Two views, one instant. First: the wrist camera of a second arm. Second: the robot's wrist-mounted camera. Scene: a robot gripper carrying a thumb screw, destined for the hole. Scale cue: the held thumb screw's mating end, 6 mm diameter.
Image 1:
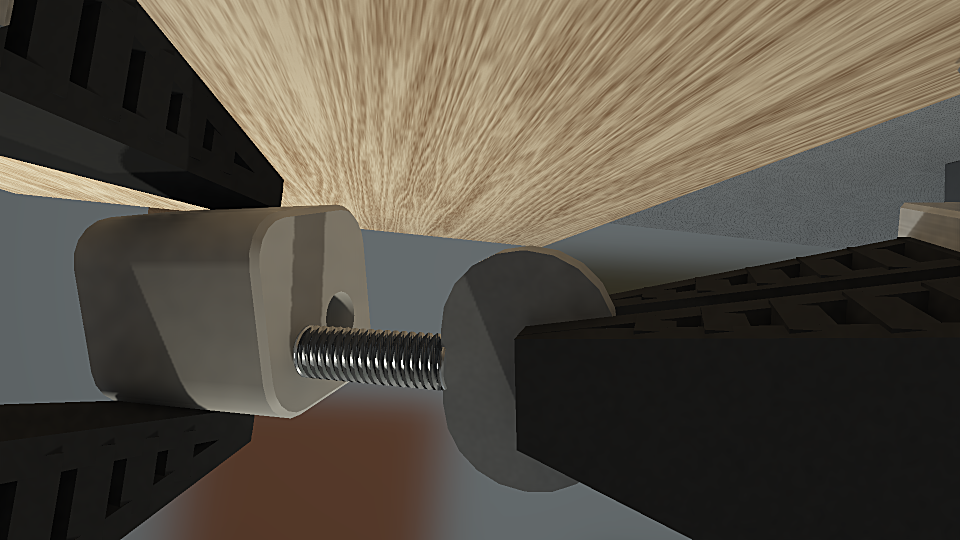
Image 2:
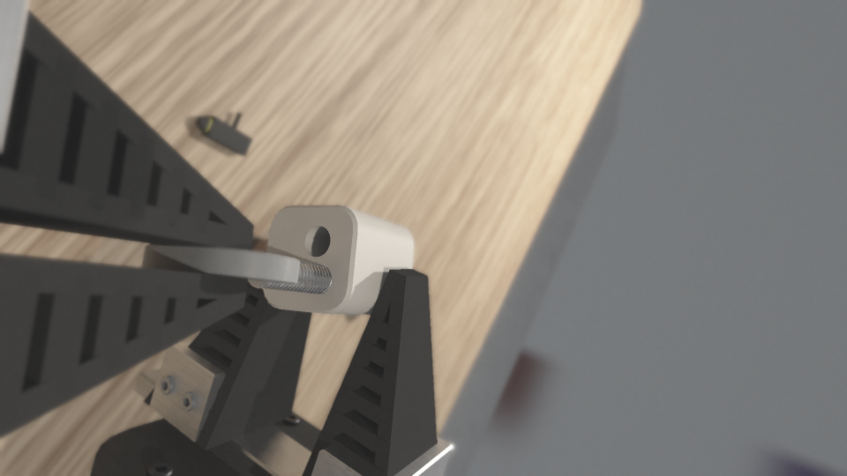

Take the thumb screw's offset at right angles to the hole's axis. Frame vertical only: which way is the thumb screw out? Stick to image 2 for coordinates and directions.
Toward the bottom

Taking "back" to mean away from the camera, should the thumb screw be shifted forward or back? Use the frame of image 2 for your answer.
back

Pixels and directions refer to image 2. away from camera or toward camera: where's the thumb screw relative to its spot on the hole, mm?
toward camera, 2.6 mm

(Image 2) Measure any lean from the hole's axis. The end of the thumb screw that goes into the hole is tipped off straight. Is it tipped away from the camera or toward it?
away
